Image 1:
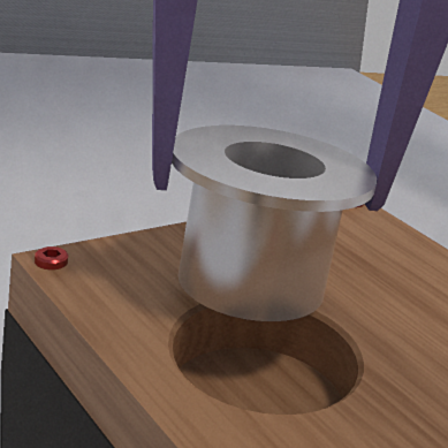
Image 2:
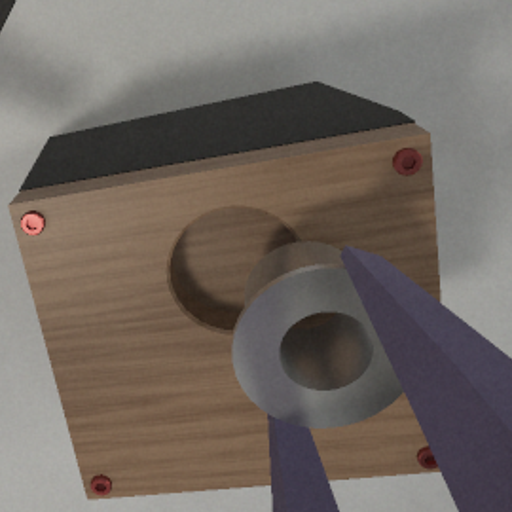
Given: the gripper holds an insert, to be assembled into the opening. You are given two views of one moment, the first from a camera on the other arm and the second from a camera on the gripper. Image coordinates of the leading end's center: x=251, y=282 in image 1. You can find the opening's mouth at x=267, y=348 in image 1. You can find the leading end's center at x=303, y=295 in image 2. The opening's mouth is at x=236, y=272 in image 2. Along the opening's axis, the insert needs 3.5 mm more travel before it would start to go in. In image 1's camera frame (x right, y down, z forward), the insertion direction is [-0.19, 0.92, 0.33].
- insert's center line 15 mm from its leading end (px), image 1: x=265, y=212
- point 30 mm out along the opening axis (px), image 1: x=297, y=196
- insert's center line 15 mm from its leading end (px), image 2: x=315, y=326
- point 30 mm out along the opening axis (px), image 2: x=242, y=329
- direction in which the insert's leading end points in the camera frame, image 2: [0.08, -0.36, 0.93]
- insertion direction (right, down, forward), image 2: [0.13, -0.33, 0.93]
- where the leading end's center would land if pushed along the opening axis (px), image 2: x=301, y=289
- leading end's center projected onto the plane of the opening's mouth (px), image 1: x=249, y=298

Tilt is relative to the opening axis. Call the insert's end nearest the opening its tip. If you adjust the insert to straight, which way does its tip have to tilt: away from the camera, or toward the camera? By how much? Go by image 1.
Away from the camera, 3 degrees

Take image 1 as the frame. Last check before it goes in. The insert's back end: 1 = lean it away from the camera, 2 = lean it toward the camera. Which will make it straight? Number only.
2

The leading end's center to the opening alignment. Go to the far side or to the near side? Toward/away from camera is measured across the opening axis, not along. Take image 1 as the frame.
near side

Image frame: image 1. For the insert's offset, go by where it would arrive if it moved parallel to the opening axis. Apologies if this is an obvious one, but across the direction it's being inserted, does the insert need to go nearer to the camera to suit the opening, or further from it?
nearer

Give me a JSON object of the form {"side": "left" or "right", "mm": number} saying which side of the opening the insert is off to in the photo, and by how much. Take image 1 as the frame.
{"side": "left", "mm": 5.1}

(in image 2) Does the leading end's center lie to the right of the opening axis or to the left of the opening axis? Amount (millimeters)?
right, 14.5 mm

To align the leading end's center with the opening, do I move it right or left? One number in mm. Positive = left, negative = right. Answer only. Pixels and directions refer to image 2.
14.5

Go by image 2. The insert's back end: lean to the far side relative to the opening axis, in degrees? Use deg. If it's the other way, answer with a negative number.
3

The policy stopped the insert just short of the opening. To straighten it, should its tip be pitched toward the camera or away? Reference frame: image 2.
Its tip should be pitched away from the camera.
